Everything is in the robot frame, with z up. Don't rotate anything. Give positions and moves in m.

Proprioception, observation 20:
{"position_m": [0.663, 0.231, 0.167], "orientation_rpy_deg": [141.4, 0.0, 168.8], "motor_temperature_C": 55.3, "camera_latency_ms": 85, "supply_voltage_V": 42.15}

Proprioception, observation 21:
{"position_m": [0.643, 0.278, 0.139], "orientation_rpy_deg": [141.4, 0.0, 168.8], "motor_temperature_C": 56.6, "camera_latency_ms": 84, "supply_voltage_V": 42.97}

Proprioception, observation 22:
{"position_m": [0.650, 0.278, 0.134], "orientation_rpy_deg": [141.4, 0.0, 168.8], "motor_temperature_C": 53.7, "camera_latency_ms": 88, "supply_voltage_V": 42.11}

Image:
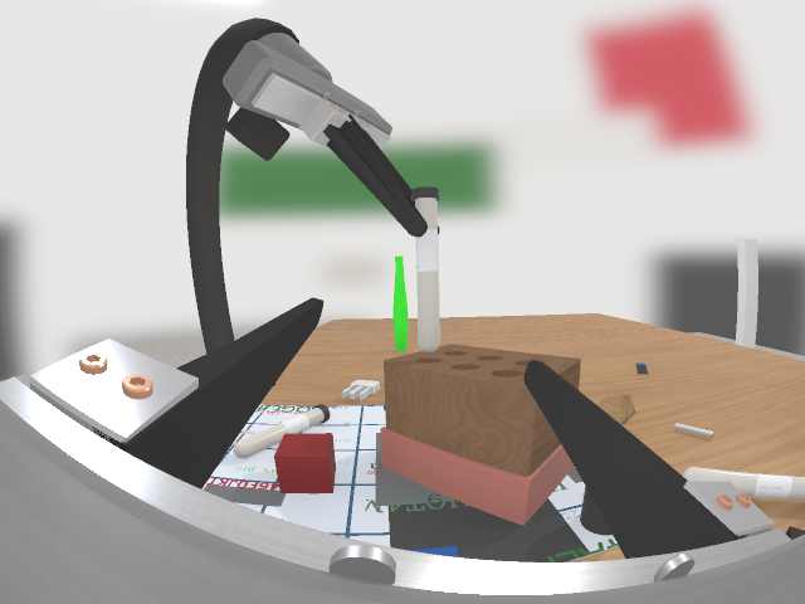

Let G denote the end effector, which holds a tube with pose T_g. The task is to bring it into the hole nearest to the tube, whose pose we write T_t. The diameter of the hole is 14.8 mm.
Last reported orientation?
[141.4, 0.0, 168.8]
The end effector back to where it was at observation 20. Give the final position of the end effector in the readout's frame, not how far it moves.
[0.663, 0.231, 0.167]
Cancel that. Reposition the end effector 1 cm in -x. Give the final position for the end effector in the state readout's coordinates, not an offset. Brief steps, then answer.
Now at [0.650, 0.278, 0.134]
Move by [-0.010, 0.000, 0.000]
x: 0.650 - 0.010 = 0.640
y: 0.278 + 0.000 = 0.278
z: 0.134 + 0.000 = 0.134
Answer: [0.640, 0.278, 0.134]
